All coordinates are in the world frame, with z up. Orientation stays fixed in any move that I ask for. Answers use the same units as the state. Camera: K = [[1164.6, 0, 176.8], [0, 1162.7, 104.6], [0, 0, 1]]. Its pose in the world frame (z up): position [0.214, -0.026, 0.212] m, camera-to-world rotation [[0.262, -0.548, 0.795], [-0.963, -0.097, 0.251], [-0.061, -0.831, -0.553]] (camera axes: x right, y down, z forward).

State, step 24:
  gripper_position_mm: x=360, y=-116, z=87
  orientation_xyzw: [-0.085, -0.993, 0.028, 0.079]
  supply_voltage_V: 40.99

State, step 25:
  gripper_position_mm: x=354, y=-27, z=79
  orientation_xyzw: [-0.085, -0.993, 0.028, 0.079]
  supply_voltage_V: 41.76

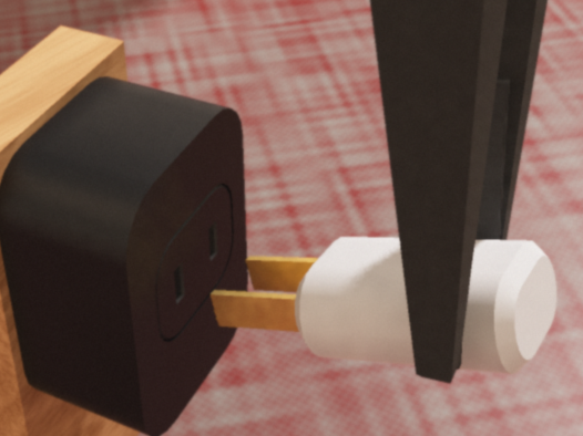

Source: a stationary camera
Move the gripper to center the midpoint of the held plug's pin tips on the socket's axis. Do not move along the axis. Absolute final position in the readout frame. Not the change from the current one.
x=354, y=-27, z=83

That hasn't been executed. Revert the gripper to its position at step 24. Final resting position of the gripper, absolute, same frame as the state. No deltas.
x=360, y=-116, z=87

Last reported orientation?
[-0.085, -0.993, 0.028, 0.079]

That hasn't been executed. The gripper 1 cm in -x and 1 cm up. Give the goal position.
x=344, y=-27, z=89
